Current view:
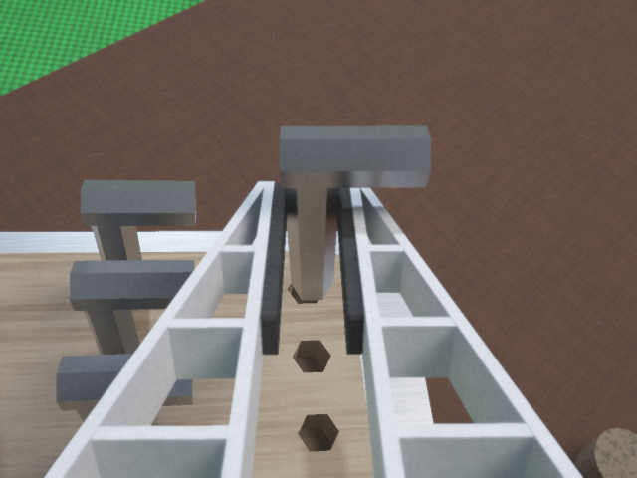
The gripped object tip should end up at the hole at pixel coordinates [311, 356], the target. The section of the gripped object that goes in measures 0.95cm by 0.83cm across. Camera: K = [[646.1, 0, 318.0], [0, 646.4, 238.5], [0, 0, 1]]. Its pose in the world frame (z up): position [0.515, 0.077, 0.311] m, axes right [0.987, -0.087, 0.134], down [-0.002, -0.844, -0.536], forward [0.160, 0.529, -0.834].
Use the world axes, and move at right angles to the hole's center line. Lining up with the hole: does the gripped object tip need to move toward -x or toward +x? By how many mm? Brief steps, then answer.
Move to the right ≈ 4.8 mm, along [0.94, -0.34, 0.00]
Move away from the viewer ≈ -5.4 mm, along [0.34, 0.94, 0.00]
x: 4.8 × 0.94 + -5.4 × 0.34 = 2.7 mm
Final answer: +x, 2.7 mm

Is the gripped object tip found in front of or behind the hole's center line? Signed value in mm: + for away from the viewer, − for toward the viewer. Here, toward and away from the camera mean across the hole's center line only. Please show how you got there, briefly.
Bottom at (312, 283), hole at (311, 356)
Gap along the axis ≈ 26.2 mm
Pushed straight in, it lands at (299, 332)
Its miss has a component of 19.5 px away from the viewer
Scale that way ≈ 3.6 px/mm
Offset = 19.5 / 3.6 = 5.4 mm
Final answer: +5.4

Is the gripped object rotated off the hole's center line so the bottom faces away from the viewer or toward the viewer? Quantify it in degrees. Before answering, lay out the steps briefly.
Bottom at (312, 283)
50 mm back along its center line: (311, 160)
If it were straight, that would be at (351, 135)
The difference has a component of 32.1 px toward the viewer
At about 4.77 px/mm, that's 32.1 / 4.77 = 6.7 mm
Its tail end leans asin(6.7 / 50) = 8° that way, so its bottom points away from the viewer
Final answer: away, 8°

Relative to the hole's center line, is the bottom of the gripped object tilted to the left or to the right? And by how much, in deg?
right, 5°

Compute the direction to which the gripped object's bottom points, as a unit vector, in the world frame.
[0.14, 0.09, -0.99]

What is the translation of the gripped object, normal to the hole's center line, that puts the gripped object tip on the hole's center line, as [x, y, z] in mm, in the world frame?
[2.7, -6.7, 0.0]

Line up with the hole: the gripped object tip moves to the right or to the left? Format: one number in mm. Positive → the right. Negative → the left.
+4.8

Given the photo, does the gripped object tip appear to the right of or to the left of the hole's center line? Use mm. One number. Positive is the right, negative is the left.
-4.8

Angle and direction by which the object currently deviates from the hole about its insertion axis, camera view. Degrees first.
4° clockwise

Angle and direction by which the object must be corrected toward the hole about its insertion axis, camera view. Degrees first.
4° counterclockwise

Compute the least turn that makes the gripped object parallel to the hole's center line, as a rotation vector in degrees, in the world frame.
[-5, 8, 0]
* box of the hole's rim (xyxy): [293, 340, 330, 372]
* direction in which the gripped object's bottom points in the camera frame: [-0.01, 0.45, 0.89]
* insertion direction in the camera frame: [-0.13, 0.54, 0.83]
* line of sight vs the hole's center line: 23°
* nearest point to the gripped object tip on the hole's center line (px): (326, 310)
